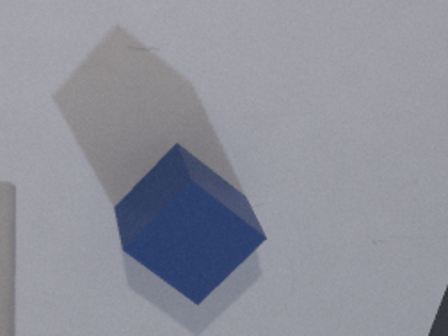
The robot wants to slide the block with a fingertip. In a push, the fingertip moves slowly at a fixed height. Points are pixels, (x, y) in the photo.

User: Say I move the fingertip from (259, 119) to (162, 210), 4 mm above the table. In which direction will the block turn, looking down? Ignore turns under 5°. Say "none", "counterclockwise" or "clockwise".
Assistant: counterclockwise
